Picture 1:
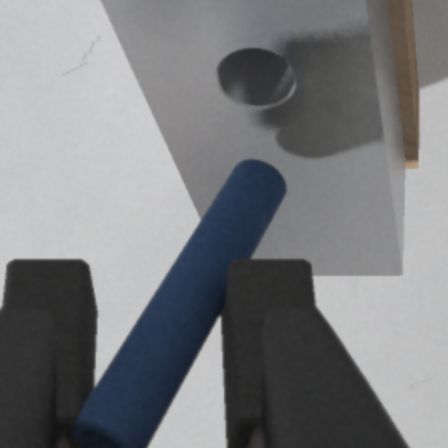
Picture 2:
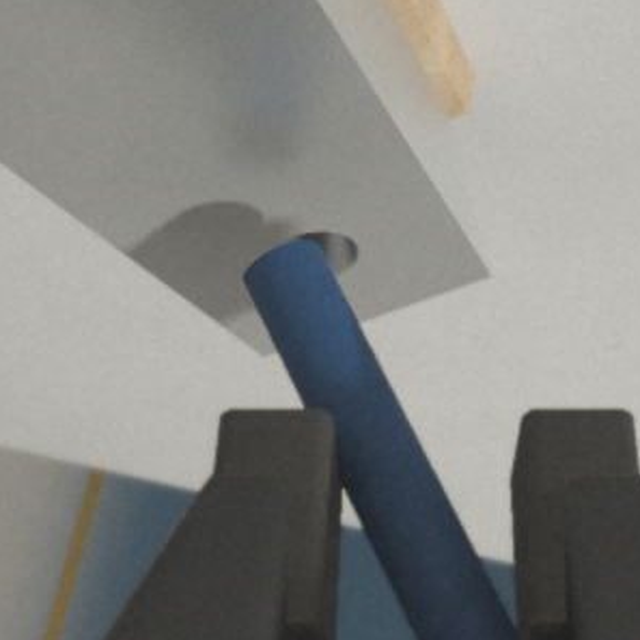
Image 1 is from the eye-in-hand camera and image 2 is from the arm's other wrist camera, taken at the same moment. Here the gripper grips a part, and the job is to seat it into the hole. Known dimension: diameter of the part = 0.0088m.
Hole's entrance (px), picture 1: x=255, y=79
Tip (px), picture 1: x=259, y=182
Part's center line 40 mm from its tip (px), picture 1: x=135, y=392
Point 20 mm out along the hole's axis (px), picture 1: x=234, y=187
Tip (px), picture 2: x=282, y=264
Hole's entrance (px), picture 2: x=311, y=259
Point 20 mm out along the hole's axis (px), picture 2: x=339, y=410
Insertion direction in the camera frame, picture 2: [-0.21, -0.89, 0.41]
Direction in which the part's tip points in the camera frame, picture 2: [-0.45, -0.85, 0.26]
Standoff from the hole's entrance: 8 mm
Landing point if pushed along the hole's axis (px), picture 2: x=271, y=202
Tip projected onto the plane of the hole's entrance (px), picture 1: x=265, y=143

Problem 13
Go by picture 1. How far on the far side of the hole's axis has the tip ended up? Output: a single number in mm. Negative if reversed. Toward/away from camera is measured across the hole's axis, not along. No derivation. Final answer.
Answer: 13

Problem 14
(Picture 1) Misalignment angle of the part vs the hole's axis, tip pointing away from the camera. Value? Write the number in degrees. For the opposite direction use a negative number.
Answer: 6.7

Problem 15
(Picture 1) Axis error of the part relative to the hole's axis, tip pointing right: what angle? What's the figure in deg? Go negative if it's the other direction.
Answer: 15.0

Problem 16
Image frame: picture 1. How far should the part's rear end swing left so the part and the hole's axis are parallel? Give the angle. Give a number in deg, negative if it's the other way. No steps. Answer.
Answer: -15.0
